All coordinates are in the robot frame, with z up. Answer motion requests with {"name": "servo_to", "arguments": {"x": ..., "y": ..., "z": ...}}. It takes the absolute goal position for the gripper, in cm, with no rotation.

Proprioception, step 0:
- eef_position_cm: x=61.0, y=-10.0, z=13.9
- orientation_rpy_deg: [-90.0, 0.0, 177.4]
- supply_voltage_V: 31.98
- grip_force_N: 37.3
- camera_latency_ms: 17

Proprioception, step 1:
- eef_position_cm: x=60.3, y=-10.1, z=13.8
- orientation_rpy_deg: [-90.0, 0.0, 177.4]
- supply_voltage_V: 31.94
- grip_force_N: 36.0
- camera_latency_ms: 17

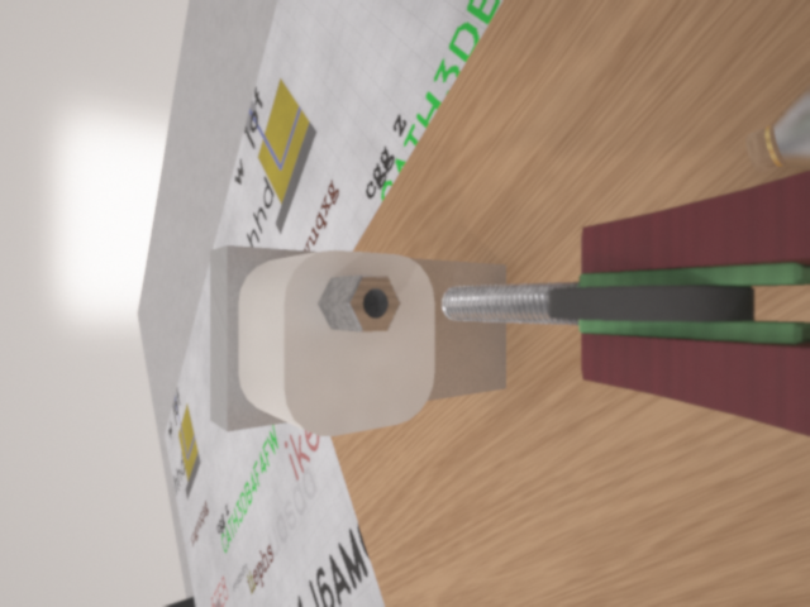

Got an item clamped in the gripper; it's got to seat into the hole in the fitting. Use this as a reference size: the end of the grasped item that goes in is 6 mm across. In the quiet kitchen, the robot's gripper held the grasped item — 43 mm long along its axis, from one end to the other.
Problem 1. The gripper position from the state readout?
x=60.3, y=-10.1, z=13.8
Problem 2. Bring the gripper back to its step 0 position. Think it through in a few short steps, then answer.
Now at x=60.3, y=-10.1, z=13.8
Move by x=0.7, y=0.1, z=0.1
x: 60.3 + 0.7 = 61.0
y: -10.1 + 0.1 = -10.0
z: 13.8 + 0.1 = 13.9
=> {"name": "servo_to", "arguments": {"x": 61.0, "y": -10.0, "z": 13.9}}
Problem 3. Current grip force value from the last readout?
36.0 N
